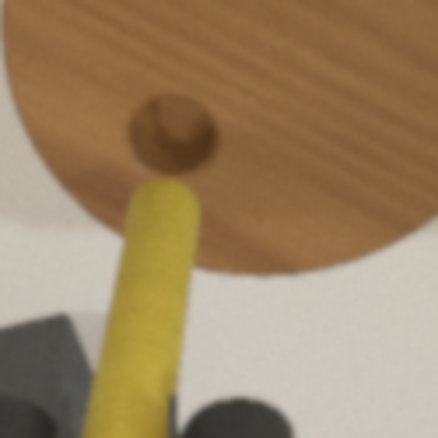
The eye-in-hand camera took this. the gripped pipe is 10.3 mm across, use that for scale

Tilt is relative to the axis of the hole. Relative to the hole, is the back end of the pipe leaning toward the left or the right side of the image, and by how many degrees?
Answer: Toward the left side, 3.2 degrees
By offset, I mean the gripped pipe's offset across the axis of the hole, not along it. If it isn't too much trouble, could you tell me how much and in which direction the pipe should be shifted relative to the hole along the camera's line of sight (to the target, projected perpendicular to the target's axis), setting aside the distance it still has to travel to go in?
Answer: 6.1 mm toward the camera
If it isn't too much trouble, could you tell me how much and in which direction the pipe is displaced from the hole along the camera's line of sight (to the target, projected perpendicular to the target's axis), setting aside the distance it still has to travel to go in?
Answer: 6.1 mm away from the camera
